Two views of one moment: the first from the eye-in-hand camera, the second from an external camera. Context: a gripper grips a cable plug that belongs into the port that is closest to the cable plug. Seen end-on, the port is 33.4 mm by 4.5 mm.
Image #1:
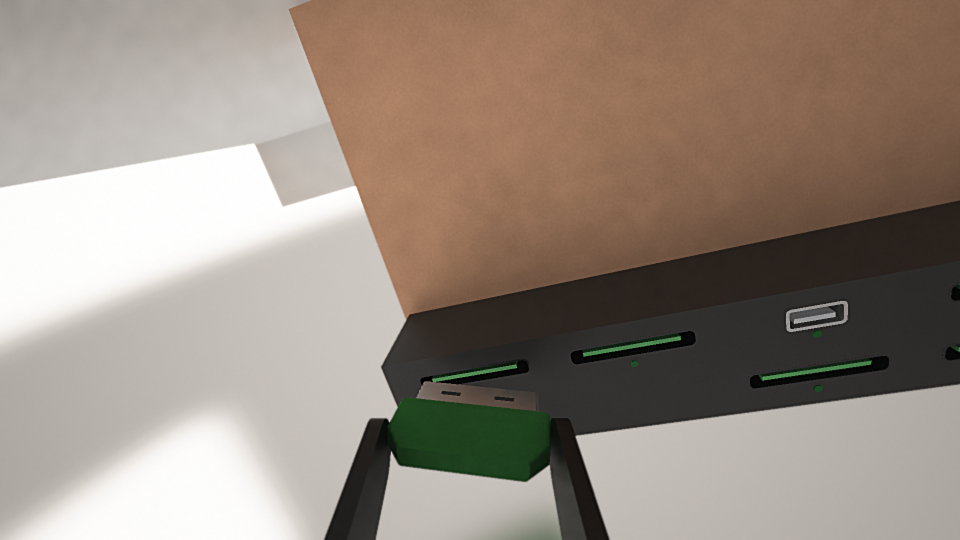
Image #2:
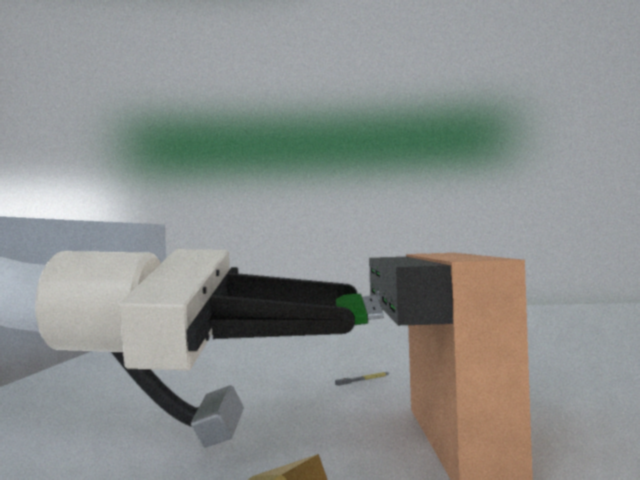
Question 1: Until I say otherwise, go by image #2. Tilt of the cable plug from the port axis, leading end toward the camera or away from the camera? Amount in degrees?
0 deg

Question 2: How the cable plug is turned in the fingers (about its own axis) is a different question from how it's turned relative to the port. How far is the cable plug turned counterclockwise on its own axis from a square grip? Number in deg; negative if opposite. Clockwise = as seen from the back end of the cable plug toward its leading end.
-1

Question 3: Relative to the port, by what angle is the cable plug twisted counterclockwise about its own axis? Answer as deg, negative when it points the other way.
-16

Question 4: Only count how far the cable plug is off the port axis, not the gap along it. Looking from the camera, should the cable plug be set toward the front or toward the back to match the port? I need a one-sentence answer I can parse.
It should be set toward the front.

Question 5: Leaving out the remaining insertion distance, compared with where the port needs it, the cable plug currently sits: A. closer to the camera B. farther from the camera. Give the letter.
B
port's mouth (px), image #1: (473, 375)
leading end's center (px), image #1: (479, 392)
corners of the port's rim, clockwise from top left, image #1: (419, 377), (526, 359), (530, 372), (423, 390)
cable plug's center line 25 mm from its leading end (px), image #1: (464, 454)
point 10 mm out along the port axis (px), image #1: (469, 396)
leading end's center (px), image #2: (380, 306)
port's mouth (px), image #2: (392, 307)
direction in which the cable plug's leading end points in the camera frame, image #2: [0.99, -0.11, 0.02]
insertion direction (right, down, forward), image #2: [1.00, -0.03, 0.00]
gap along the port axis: 8 mm
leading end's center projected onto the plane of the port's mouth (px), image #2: (391, 305)
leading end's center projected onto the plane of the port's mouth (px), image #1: (482, 376)

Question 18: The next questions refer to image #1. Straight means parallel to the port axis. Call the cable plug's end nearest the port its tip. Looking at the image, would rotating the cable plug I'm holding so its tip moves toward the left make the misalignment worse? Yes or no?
No
